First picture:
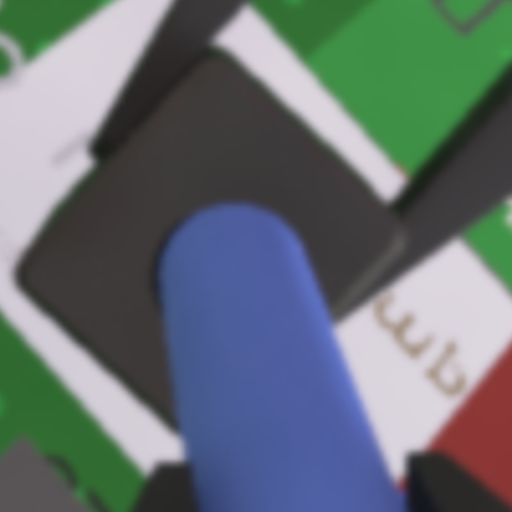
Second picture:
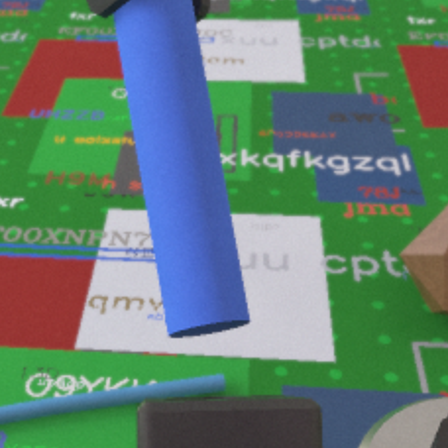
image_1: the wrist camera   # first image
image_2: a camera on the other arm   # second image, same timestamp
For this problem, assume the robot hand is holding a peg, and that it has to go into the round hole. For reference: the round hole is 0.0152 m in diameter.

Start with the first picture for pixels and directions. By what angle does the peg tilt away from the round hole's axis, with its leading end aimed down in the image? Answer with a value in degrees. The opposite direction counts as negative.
-8.2

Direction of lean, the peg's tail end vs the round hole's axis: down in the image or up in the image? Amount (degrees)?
8.2 deg down

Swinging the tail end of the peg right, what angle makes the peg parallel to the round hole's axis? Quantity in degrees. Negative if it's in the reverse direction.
-3.6

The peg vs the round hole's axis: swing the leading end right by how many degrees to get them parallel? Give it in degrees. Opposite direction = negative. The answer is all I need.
3.6

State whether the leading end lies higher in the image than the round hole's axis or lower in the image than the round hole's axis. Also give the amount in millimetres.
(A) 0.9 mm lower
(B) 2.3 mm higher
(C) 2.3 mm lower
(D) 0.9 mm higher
B

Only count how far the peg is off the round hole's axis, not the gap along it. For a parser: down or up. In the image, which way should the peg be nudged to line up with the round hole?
down
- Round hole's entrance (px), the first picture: (221, 278)
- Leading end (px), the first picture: (233, 275)
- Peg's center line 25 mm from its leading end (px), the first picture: (254, 358)
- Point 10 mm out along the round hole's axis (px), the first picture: (221, 294)
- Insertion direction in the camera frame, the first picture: [0.05, -0.09, 0.99]
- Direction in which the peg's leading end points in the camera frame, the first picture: [-0.01, -0.23, 0.97]
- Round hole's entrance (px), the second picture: (205, 398)
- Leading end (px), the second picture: (209, 329)
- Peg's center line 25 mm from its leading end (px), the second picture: (185, 195)
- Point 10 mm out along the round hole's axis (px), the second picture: (204, 343)
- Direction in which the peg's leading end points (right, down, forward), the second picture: [0.17, 0.98, -0.09]
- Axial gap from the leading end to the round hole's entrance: 12.4 mm
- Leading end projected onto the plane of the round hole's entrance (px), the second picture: (210, 398)
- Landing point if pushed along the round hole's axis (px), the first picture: (231, 257)

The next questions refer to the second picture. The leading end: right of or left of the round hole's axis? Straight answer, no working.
Right

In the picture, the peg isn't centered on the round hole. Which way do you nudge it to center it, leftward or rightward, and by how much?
Leftward, 1.0 mm

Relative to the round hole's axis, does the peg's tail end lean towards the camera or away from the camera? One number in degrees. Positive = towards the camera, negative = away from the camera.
-3.0
